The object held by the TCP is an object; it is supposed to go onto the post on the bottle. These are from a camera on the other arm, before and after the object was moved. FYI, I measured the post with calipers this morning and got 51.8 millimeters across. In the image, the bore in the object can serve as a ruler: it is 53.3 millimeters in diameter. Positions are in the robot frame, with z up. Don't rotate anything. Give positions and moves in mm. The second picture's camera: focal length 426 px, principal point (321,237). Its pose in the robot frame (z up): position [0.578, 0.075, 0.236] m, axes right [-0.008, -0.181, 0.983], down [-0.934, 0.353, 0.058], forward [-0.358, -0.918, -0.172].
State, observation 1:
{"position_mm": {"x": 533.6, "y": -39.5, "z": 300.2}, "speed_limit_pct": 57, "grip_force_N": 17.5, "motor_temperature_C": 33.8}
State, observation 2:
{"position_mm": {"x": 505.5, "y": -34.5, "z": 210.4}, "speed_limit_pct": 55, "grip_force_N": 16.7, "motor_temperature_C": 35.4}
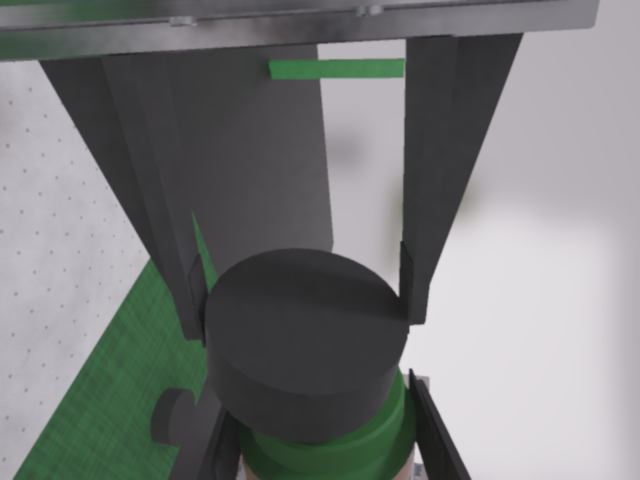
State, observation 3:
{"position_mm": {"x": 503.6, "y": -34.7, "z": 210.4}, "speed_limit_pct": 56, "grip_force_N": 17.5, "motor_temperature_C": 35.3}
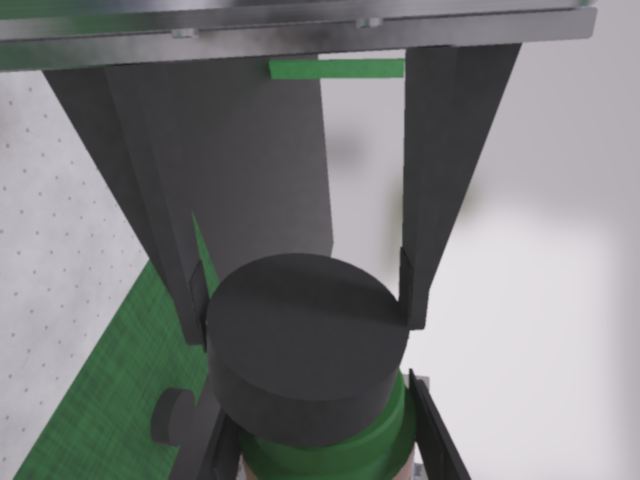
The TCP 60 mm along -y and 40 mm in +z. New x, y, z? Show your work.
Now at {"x": 503.6, "y": -34.7, "z": 210.4}
Move by {"x": 0.0, "y": -60.0, "z": 40.0}
x: 503.6 + 0.0 = 503.6
y: -34.7 - 60.0 = -94.7
z: 210.4 + 40.0 = 250.4
Answer: {"x": 503.6, "y": -94.7, "z": 250.4}
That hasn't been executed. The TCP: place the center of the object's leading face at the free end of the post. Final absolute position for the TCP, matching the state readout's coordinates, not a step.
{"x": 495.2, "y": -37.0, "z": 217.0}
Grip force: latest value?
17.5 N
